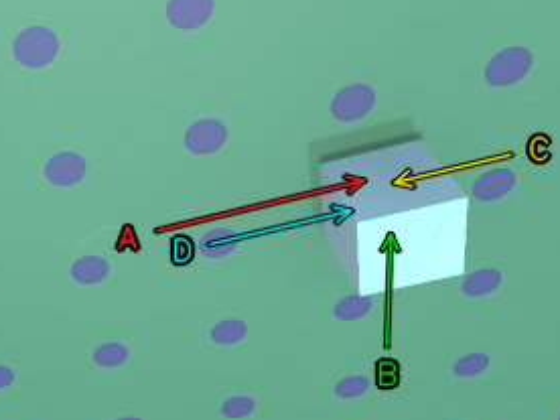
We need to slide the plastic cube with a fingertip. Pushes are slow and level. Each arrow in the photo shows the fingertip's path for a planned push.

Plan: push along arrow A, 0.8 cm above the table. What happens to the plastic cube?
It slides, and turns clockwise by about 15° (seen from above).
